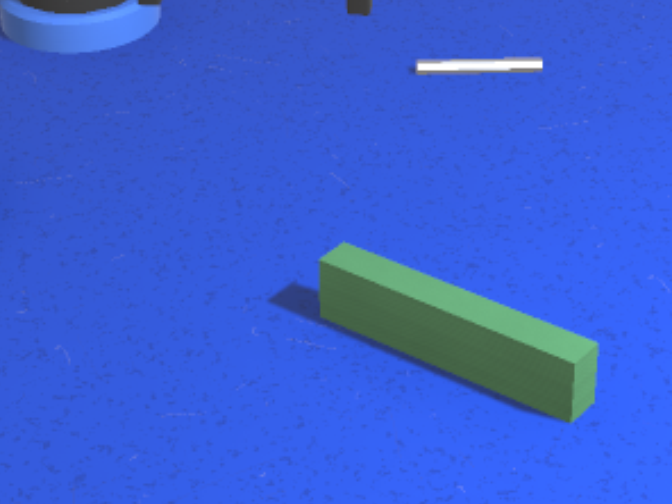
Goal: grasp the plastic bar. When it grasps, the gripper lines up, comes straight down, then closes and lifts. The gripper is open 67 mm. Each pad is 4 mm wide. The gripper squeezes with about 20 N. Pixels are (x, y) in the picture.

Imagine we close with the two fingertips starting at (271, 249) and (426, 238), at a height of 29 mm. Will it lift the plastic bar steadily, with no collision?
No.
